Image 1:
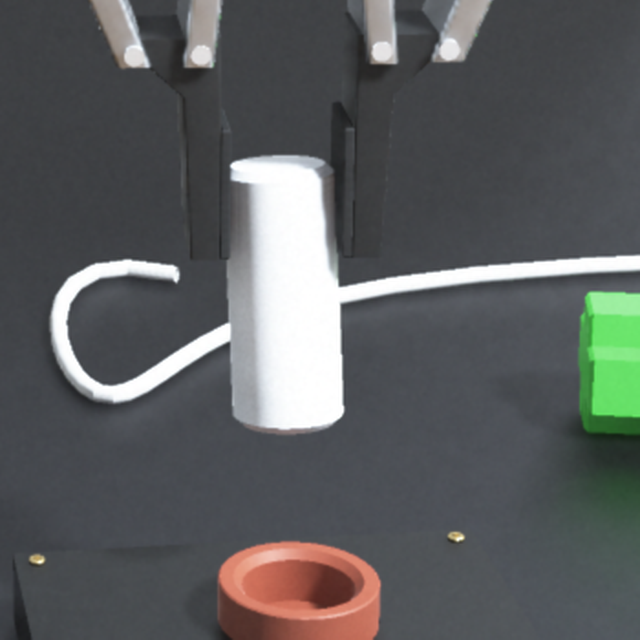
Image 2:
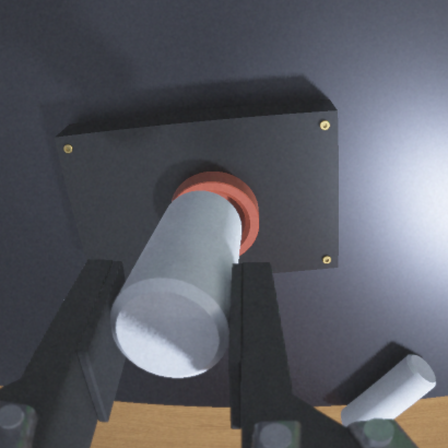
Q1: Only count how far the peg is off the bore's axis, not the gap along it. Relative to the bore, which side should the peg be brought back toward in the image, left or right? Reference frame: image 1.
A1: Right
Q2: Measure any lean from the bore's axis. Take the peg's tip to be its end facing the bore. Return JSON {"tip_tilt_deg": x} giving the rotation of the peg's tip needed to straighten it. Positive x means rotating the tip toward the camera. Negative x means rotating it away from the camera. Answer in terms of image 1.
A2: {"tip_tilt_deg": -7}
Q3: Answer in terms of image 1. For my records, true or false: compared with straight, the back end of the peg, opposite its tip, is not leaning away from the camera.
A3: False
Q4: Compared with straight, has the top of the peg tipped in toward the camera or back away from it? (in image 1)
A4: It has tipped 7 degrees back away from the camera.
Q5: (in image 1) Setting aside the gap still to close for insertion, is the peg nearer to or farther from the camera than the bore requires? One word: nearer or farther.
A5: farther
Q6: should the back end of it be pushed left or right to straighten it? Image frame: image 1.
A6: right
